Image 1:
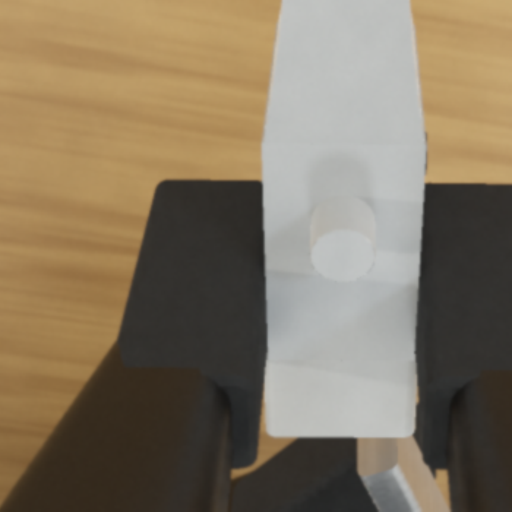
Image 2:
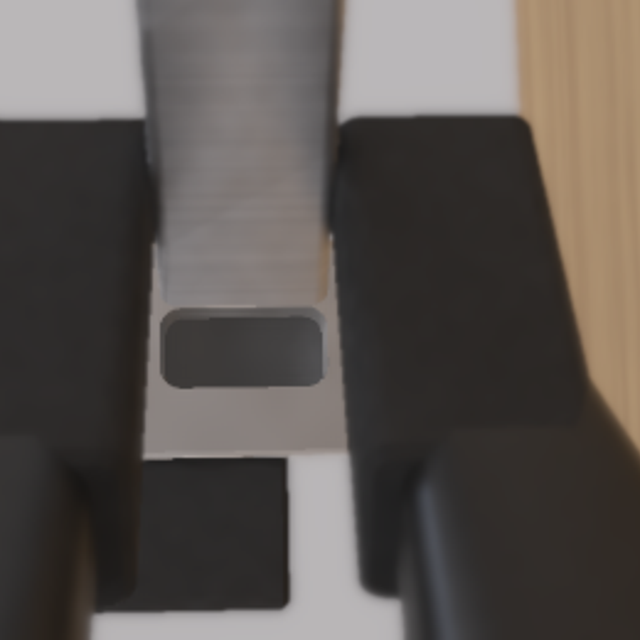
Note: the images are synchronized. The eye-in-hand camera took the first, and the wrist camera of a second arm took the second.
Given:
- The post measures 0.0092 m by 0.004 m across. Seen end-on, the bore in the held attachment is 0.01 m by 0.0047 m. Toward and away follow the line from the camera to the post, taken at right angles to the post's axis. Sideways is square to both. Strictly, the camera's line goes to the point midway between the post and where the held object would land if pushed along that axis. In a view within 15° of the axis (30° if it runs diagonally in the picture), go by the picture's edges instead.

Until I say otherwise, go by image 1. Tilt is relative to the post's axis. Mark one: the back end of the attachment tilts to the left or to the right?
right
